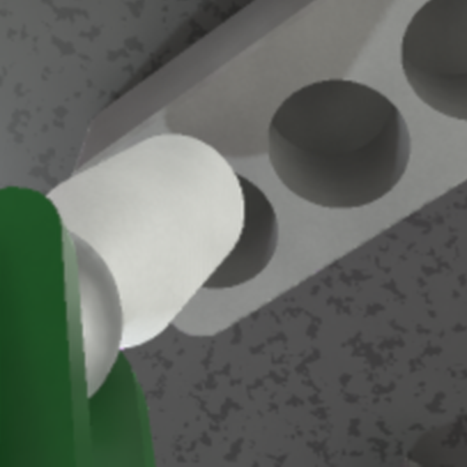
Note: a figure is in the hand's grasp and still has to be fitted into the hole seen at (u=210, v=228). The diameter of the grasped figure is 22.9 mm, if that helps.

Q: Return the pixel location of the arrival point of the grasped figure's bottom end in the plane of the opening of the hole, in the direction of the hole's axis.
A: (180, 168)

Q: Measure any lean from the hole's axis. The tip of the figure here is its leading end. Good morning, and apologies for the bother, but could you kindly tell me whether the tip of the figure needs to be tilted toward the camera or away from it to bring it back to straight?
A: Toward

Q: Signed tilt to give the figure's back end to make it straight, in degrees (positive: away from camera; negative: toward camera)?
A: +15°

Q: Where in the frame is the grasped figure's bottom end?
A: (176, 202)

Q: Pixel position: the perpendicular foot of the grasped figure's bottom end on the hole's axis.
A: (208, 267)

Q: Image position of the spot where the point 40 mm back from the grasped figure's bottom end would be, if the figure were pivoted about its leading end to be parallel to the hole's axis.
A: (158, 354)

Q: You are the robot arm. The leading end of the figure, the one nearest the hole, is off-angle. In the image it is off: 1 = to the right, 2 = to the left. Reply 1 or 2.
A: 1

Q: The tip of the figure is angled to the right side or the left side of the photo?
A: It is angled to the right side.

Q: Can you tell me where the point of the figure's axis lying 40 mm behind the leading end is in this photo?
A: (96, 266)

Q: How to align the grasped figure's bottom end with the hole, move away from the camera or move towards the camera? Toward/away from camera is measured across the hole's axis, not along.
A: away

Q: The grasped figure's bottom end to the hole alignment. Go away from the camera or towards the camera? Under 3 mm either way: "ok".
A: away

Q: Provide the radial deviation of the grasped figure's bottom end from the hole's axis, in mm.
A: 12.6 mm
